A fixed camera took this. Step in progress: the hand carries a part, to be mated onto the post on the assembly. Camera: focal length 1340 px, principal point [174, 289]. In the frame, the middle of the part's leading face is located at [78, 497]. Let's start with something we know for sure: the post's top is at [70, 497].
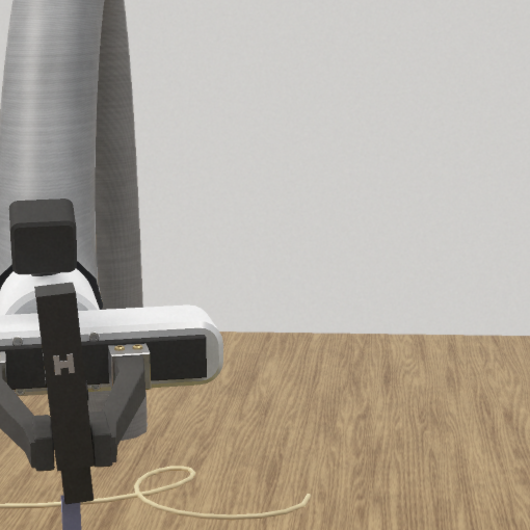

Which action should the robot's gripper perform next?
Swing the part's top 4° right, pivoting on its leading end. Shift the part 3 mm left and 2 mm away from the camera. Then push it straight on.
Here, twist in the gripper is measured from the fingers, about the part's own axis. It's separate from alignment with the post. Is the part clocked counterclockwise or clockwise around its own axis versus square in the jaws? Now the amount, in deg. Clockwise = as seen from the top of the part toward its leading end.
0°
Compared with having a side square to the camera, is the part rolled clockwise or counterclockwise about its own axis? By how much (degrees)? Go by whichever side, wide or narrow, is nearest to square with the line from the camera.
counterclockwise, 1°
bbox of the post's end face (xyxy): [60, 494, 80, 501]
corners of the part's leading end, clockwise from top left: [63, 494], [92, 490], [94, 500], [65, 504]
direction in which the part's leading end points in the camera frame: [0.09, 0.97, 0.22]
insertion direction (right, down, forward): [0.03, 0.98, 0.21]
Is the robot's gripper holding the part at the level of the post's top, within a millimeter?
yes
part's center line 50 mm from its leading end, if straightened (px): [73, 365]
